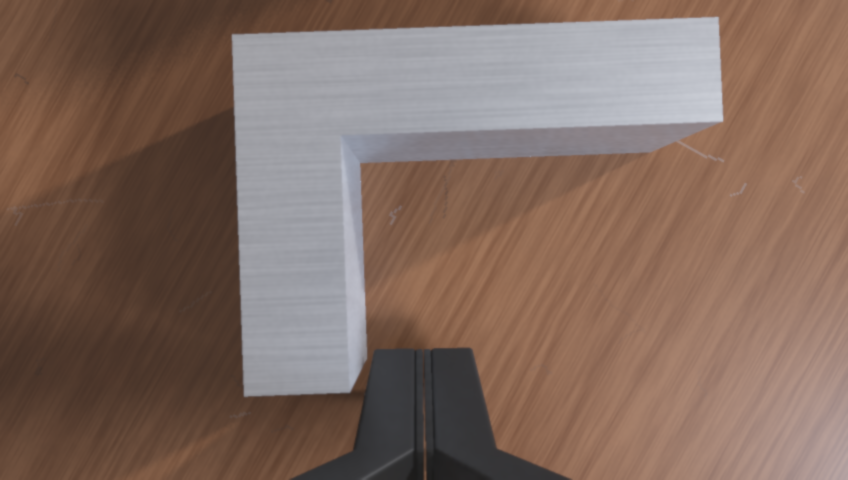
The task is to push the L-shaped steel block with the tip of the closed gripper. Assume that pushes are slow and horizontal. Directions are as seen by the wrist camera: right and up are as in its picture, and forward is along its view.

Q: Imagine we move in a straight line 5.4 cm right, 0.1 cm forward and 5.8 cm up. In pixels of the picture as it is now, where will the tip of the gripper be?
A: (710, 73)

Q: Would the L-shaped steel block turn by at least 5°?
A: Yes

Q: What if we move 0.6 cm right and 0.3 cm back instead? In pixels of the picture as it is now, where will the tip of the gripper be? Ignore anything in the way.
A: (459, 383)
